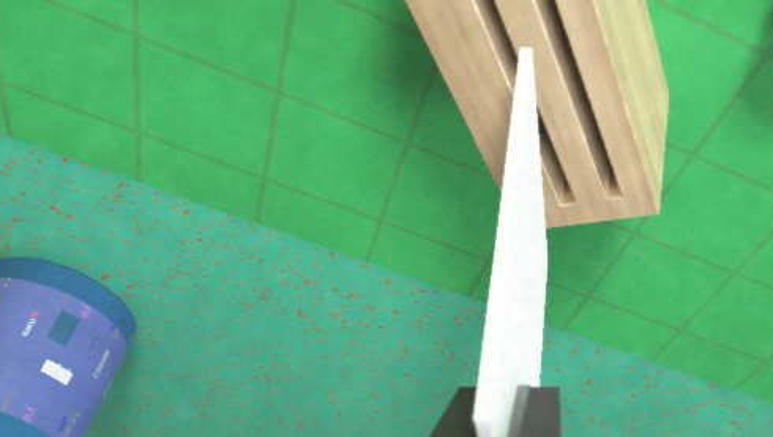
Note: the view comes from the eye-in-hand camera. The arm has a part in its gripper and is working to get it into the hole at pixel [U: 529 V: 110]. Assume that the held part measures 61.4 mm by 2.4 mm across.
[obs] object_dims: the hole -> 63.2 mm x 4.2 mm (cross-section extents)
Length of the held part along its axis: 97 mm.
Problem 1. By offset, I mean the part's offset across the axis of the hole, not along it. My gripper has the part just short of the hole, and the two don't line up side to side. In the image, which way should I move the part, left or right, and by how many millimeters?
Left, 4.3 mm
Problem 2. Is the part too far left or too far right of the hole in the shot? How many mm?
Right, 4.3 mm
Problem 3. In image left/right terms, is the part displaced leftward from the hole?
No
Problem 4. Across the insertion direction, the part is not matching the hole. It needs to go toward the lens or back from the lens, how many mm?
Toward the lens, 6.4 mm.
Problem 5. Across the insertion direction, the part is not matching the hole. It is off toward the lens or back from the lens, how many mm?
Back from the lens, 6.4 mm.
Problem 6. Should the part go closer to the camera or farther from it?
Closer
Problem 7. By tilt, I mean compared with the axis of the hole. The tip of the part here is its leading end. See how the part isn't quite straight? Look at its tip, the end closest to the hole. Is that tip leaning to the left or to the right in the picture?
Left
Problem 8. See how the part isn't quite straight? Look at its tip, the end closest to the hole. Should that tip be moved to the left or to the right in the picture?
Right
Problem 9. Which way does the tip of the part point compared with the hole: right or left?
Left
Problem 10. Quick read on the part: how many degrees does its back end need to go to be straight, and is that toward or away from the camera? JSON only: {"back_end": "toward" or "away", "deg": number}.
{"back_end": "away", "deg": 6}
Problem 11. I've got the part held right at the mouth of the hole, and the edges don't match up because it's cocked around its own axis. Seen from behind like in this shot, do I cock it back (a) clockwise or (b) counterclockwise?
b
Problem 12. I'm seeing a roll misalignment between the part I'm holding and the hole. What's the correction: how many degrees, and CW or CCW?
15° CCW
